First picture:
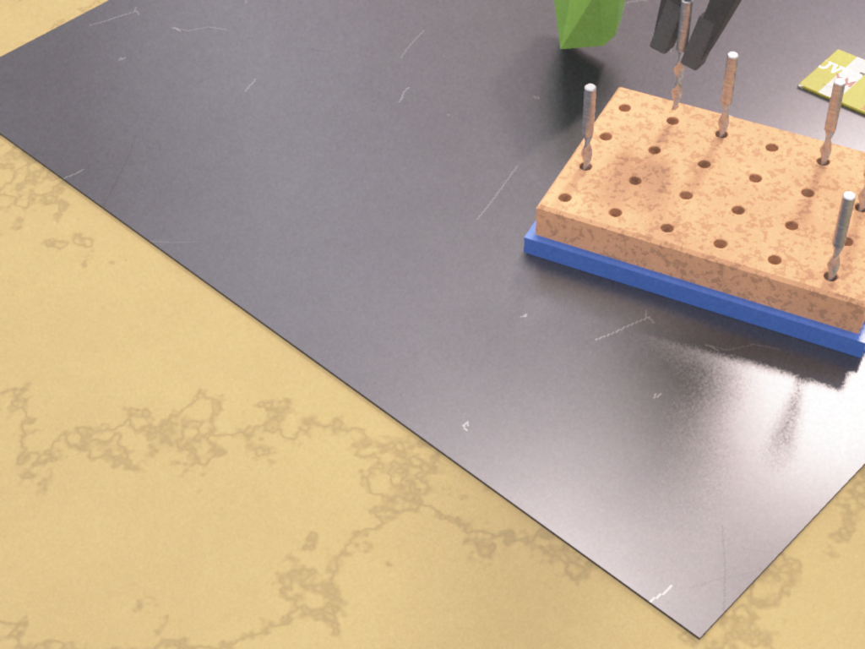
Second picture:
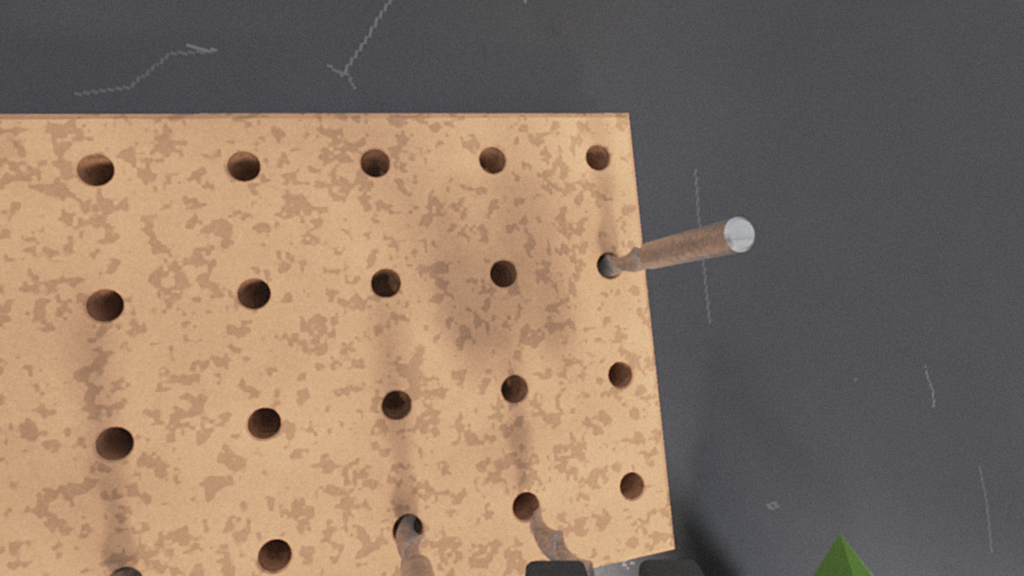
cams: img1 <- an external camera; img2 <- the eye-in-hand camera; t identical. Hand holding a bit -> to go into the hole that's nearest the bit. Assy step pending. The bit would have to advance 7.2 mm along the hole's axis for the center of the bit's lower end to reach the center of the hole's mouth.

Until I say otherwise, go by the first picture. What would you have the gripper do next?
It's lined up and straight, so slide it straight in.
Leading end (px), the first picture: [675, 107]
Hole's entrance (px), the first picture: [672, 120]
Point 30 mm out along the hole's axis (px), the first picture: [678, 67]
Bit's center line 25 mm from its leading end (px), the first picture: [680, 63]
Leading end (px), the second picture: [535, 521]
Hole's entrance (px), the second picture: [526, 506]
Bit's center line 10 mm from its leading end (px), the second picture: [552, 541]
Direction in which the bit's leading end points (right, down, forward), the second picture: [-0.25, 0.06, 0.97]
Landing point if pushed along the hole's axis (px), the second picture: [525, 509]
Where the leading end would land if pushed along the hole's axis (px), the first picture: [673, 120]
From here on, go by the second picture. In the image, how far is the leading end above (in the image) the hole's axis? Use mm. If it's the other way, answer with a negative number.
-0.5
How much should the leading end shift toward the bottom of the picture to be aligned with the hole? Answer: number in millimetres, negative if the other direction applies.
-0.5
